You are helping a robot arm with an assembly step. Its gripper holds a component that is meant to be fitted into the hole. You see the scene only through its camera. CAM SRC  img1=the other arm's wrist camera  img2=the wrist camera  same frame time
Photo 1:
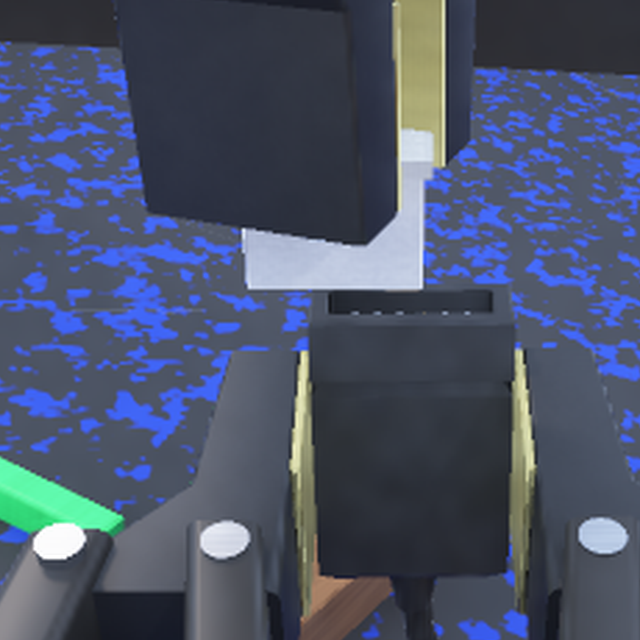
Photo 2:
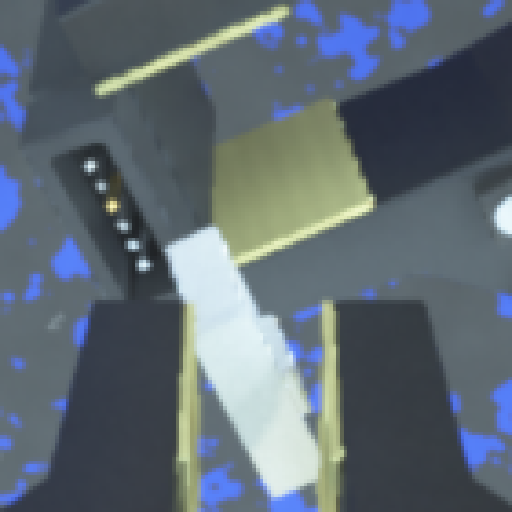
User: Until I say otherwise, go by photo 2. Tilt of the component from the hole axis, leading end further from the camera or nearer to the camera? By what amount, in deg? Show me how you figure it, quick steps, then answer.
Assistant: Leading end at (226, 308)
10 mm back along its center line: (247, 368)
If it were straight, that would be at (225, 378)
The difference has a component of 8.9 px nearer to the camera
At about 8.57 px/mm, that's 8.9 / 8.57 = 1.0 mm
Its rear end leans asin(1.0 / 10) = 6° that way, so its leading end points further from the camera
Answer: further, 6°
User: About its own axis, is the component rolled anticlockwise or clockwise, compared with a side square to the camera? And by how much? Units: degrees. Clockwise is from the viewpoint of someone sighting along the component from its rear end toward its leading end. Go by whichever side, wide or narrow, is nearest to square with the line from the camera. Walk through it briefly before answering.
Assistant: Across its leading end, its midline runs from (202, 319) to (251, 296)
Square to the camera, that would run from (201, 316) to (251, 299)
So it's rolled about 6° anticlockwise
Answer: anticlockwise, 6°
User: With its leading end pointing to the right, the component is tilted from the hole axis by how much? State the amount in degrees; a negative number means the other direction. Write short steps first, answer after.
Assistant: Leading end at (226, 308)
10 mm back along its center line: (247, 368)
If it were straight, that would be at (225, 378)
The difference has a component of 21.8 px to the right
At about 11.25 px/mm, that's 21.8 / 11.25 = 1.9 mm
Its rear end leans asin(1.9 / 10) = 11° that way, so its leading end points to the left
Answer: -11
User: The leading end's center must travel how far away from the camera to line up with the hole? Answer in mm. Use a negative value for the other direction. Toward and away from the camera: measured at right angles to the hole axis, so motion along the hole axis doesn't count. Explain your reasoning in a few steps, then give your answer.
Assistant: Photo 2: leading end at (226, 308), hole at (116, 225)
Photo 1: leading end at (336, 276), hole at (411, 301)
Let g be the gap along the axis, d the offset away from photo 2's camera, and s the offset to the right in photo 2
s ≈ 10.8 mm
In photo 2 it looks 6.6 mm out along the axis: 0.59 g + 0.8 d - 0.04 s = 6.6
In photo 1 it looks 2.7 mm out along the axis: 0.89 g + 0.2 d - 0.41 s = 2.7
Solving: g = 7.2 mm, d = 3.5 mm
Answer: -3.5
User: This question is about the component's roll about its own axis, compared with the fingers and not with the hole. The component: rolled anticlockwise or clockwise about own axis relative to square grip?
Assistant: anticlockwise
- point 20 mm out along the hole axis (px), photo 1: (410, 131)
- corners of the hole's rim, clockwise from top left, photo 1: (328, 291), (493, 289), (496, 313), (326, 314)
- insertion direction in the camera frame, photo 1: [0.00, 0.88, 0.47]
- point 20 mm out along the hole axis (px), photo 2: (102, 362)
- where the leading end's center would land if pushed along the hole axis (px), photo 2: (227, 261)
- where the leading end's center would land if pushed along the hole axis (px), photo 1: (338, 337)
